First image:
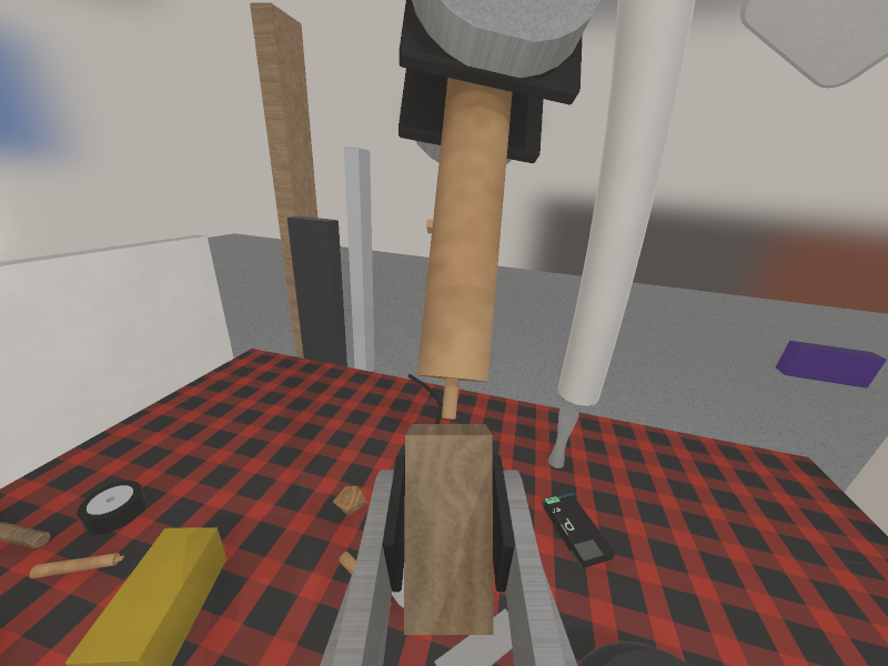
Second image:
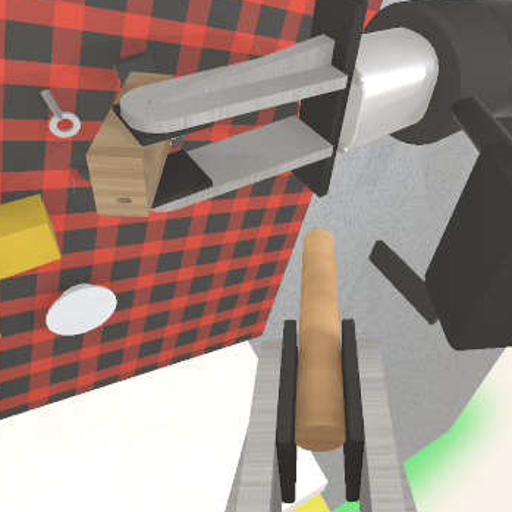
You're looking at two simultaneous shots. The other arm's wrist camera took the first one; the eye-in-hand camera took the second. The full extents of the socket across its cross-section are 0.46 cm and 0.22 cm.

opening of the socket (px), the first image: (430, 429)
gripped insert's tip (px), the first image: (448, 417)
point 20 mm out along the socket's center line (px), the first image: (431, 359)
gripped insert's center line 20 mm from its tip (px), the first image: (463, 258)
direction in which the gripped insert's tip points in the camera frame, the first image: [-0.10, 0.98, -0.15]
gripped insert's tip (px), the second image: (318, 229)
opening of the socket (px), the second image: (123, 200)
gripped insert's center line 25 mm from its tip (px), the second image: (319, 297)
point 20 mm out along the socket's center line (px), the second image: (103, 252)
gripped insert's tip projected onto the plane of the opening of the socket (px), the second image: (314, 198)
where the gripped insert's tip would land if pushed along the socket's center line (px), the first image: (448, 535)
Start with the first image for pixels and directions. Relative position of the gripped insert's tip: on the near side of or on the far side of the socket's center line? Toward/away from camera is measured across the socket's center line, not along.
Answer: near side
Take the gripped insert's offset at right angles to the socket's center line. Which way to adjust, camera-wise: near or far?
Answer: Far.
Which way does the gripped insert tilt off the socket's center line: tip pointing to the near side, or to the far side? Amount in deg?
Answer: near side, 5 degrees
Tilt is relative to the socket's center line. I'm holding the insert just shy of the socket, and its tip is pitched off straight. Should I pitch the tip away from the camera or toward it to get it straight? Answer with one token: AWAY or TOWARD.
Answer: AWAY
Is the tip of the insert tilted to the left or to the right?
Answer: The tip is tilted to the left.
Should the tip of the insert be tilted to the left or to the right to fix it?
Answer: The tip should be tilted to the right.
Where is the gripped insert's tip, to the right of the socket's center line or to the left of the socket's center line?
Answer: right
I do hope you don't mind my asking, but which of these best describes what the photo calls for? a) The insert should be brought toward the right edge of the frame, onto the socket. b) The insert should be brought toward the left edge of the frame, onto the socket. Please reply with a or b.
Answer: b
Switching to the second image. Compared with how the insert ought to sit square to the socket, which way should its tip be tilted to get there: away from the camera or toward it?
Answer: Toward it
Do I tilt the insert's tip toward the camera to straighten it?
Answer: Yes.
